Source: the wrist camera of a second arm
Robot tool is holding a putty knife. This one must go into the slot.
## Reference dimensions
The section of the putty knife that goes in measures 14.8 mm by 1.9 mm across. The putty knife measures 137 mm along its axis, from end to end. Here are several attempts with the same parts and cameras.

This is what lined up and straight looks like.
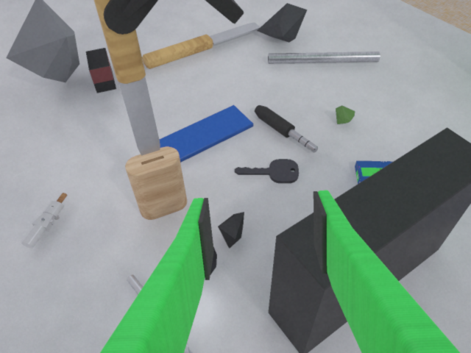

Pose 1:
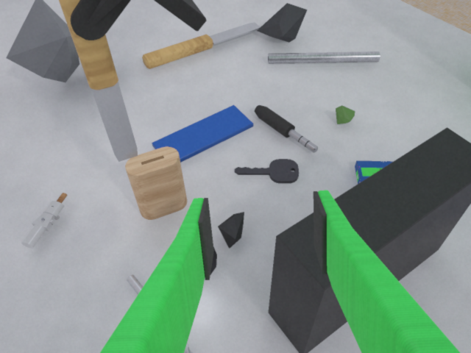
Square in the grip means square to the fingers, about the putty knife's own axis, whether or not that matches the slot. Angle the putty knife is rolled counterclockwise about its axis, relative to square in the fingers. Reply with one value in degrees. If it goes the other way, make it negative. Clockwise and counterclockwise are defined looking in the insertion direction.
0

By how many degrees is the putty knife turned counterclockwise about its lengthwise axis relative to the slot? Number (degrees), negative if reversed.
0
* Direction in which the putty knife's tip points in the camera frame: [0.02, 0.64, 0.77]
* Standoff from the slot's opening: 8.0 mm

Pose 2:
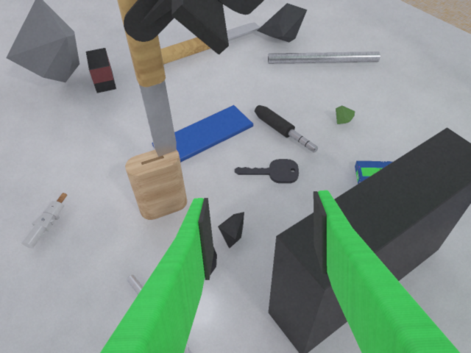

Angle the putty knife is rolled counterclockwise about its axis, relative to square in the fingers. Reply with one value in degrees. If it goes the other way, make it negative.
21

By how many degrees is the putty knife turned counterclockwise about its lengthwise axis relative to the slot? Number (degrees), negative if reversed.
3
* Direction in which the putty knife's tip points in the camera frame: [0.02, 0.64, 0.77]
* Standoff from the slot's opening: 2.1 mm

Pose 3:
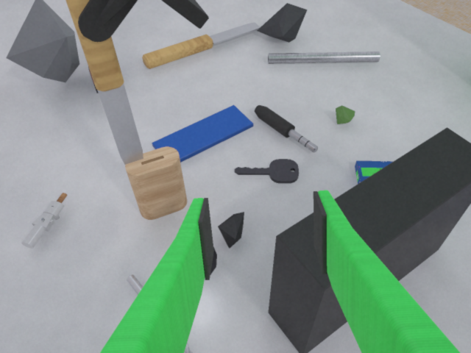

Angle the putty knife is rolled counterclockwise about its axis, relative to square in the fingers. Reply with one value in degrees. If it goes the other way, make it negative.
0

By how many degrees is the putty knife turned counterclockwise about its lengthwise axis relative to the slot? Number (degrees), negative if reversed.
0
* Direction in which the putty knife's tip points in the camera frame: [0.04, 0.68, 0.73]
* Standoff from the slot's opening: 2.9 mm
